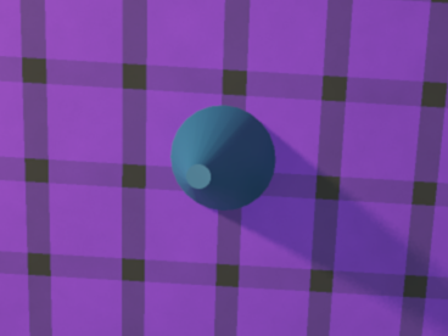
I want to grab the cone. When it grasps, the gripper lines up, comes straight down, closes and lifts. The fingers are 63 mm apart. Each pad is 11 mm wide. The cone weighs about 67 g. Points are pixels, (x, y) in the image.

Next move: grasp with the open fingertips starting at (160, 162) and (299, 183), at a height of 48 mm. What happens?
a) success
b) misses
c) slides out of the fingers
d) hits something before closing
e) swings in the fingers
a
